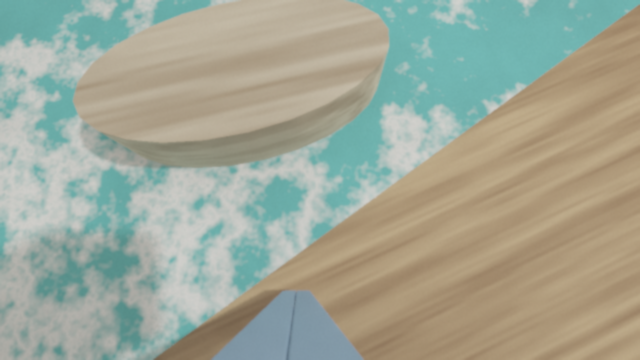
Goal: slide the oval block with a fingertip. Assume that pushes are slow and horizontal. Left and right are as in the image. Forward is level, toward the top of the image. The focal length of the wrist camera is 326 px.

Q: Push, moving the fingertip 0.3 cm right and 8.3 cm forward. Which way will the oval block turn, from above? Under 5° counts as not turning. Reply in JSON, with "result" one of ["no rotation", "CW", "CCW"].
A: {"result": "CCW"}

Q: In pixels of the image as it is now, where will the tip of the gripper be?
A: [307, 73]

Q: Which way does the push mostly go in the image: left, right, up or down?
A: up

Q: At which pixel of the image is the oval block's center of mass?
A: [244, 86]

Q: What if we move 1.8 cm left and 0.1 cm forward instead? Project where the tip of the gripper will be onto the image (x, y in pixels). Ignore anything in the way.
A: [241, 293]

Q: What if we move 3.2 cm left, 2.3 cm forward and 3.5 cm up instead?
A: [156, 210]
